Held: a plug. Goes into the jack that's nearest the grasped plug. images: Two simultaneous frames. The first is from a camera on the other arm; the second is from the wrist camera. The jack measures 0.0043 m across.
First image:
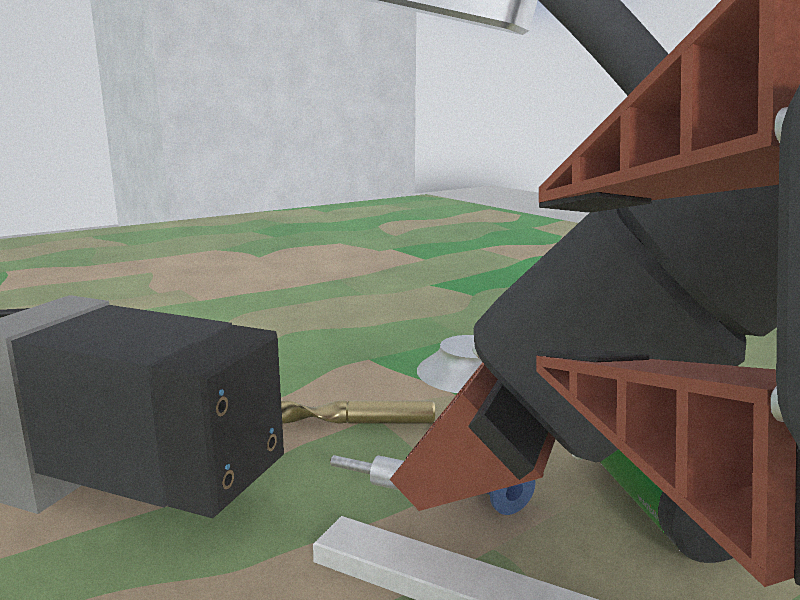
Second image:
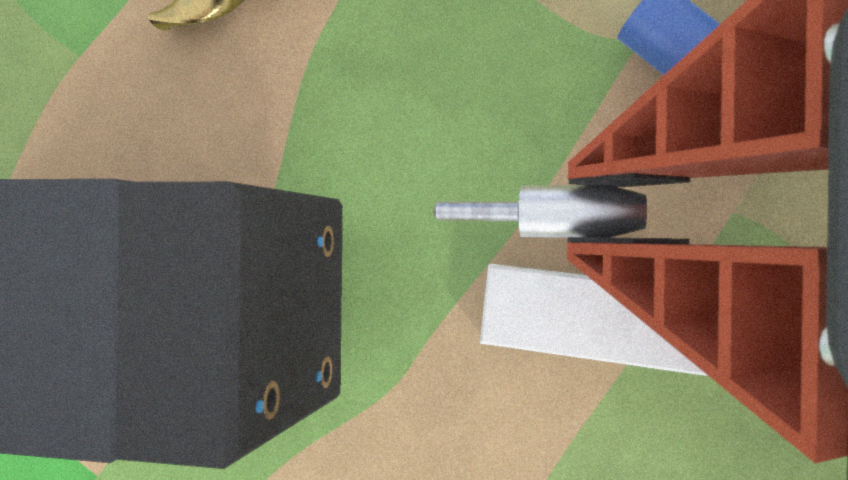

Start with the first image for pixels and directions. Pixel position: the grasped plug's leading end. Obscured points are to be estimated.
(331, 460)

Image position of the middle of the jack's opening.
(271, 442)

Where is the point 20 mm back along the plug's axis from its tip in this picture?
(380, 471)

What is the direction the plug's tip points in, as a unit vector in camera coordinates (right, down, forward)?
[-0.93, -0.12, 0.35]

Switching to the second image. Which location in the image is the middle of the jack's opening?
(327, 241)

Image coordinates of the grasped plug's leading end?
(435, 210)

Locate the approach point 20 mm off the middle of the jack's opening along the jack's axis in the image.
(422, 242)

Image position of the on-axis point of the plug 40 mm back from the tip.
(633, 211)

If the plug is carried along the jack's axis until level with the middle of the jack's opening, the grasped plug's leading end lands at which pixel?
(338, 210)

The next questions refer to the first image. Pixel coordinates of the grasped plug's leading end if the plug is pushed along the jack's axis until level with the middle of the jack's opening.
(282, 449)

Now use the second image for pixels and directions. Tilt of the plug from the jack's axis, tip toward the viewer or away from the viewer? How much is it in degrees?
0°

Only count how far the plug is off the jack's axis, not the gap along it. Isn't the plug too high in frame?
Yes

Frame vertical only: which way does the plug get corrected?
Toward the bottom

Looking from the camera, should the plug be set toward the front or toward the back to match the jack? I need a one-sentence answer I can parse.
It should be set toward the front.

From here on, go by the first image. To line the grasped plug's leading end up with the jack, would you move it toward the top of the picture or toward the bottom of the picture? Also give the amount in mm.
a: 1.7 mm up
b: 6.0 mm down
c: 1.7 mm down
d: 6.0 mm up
a

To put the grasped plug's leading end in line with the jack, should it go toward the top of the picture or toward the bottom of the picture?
Up
